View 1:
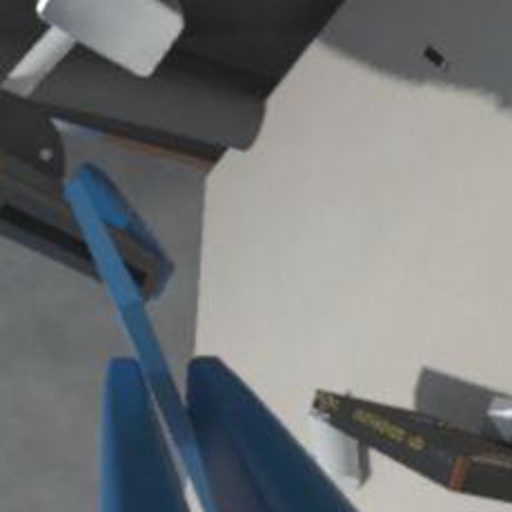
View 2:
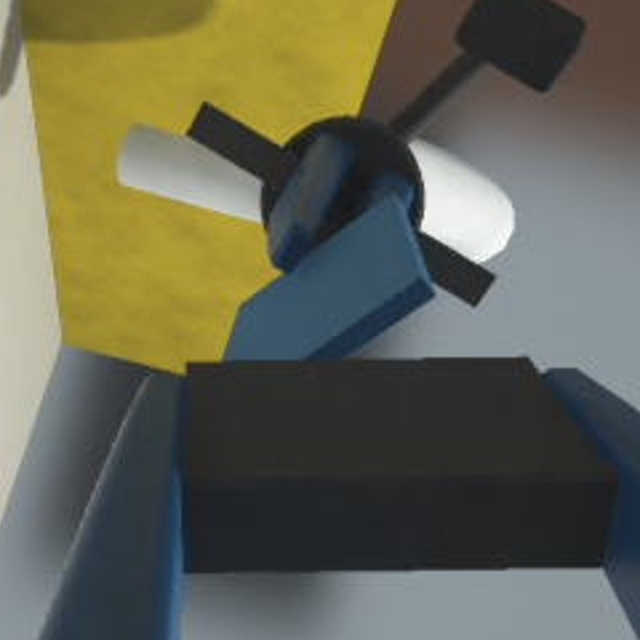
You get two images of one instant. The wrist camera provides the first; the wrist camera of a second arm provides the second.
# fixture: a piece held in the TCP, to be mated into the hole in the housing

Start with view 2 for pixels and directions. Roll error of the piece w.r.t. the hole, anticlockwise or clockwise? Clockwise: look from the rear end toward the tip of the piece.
Clockwise
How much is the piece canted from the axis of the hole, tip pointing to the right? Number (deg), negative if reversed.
-5
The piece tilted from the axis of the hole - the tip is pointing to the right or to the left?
Left
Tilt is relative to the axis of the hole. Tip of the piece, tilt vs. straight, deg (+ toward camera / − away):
8°
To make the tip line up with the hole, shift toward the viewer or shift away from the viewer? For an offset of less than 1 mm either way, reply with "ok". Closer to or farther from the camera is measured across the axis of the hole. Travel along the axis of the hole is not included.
Away
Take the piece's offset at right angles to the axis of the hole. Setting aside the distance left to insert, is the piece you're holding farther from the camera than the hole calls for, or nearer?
Nearer
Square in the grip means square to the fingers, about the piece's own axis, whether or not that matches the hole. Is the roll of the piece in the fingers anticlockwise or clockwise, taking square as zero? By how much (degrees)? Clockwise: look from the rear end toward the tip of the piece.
Anticlockwise, 23 deg
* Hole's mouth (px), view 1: (75, 246)
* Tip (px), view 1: (105, 262)
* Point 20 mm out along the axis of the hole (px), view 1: (94, 264)
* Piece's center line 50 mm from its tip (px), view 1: (133, 325)
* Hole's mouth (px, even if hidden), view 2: (355, 392)
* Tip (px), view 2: (312, 366)
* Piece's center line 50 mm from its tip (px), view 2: (316, 300)
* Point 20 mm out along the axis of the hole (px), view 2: (342, 349)
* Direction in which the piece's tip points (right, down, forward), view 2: [-0.11, 0.35, -0.93]
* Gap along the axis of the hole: 10.3 mm
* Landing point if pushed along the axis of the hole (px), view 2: (317, 390)
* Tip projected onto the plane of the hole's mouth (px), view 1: (95, 253)
